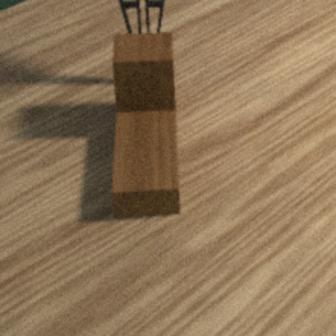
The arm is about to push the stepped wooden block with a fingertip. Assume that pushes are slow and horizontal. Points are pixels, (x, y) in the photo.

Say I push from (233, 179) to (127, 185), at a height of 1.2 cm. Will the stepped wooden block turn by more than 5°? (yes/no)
yes
